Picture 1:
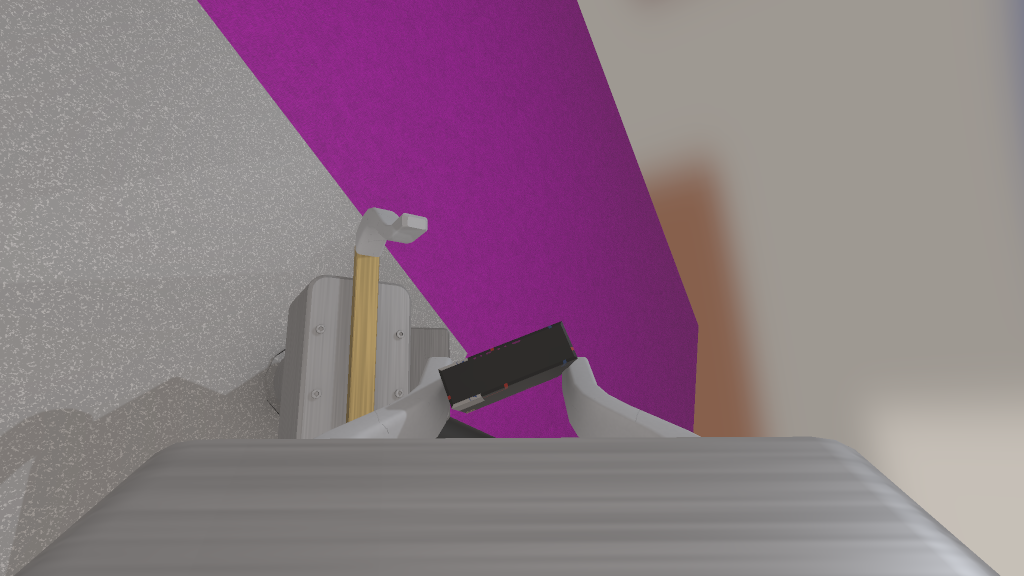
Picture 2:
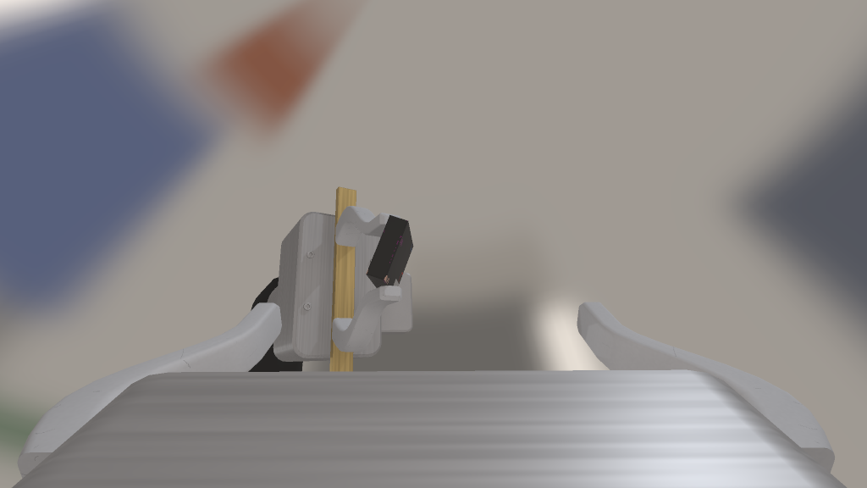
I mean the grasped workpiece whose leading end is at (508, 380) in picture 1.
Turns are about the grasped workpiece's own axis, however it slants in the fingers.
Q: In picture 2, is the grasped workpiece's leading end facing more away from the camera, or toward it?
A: toward

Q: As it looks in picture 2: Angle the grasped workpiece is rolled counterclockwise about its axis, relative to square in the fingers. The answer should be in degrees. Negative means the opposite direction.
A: -21
